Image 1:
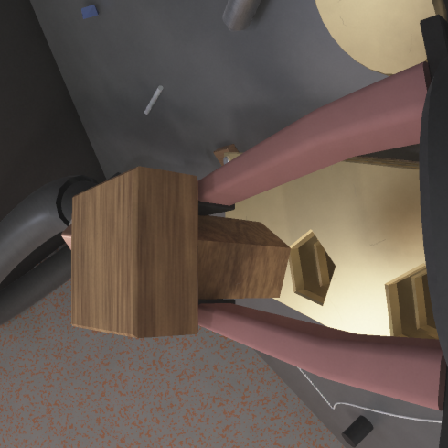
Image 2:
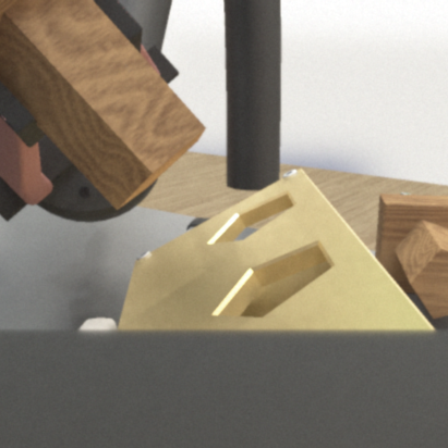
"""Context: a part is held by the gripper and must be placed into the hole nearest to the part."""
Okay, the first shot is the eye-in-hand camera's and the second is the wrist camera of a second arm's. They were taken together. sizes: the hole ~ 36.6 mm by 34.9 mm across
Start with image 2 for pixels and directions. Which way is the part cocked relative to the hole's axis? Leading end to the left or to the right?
right
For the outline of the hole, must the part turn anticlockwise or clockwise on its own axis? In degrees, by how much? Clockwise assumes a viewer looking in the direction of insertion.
clockwise, 15°
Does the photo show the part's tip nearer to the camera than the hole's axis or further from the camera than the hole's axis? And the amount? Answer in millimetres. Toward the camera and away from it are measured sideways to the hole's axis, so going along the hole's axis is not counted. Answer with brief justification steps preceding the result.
Image 2: leading end at [164, 168], hole at [275, 280]
Image 1: leading end at [261, 263], hole at [309, 268]
Let g be the gap along the axis, d the offset away from image 2's camera, and s the offset to the right in image 2
s ≈ -10.6 mm
In image 2 it looks 43.4 mm out along the axis: 0.94 g + 0.35 d + 0.01 s = 43.4
In image 1 it looks 20.0 mm out along the axis: 0.78 g - 0.6 d + 0.16 s = 20.0
Solving: g = 40.3 mm, d = 16.2 mm
=> further, 16.2 mm
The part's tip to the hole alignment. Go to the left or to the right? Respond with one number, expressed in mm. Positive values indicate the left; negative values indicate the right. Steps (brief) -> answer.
Leading end at [164, 168], hole at [275, 280]
Gap along the axis ≈ 40.4 mm
Pushed straight in, it lands at [234, 282]
Its miss has a component of 36.0 px to the left
Scale that way ≈ 3.41 px/mm
Offset = 36.0 / 3.41 = 10.6 mm
=> -10.6
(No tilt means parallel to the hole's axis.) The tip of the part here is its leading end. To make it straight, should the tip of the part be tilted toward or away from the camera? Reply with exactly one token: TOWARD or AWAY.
AWAY
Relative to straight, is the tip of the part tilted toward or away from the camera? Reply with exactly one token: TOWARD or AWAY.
TOWARD
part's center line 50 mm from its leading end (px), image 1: [163, 258]
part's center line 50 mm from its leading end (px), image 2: [38, 29]
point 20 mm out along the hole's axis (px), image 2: [240, 220]
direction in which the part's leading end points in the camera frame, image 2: [0.66, 0.73, 0.16]
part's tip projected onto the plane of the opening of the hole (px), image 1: [330, 251]
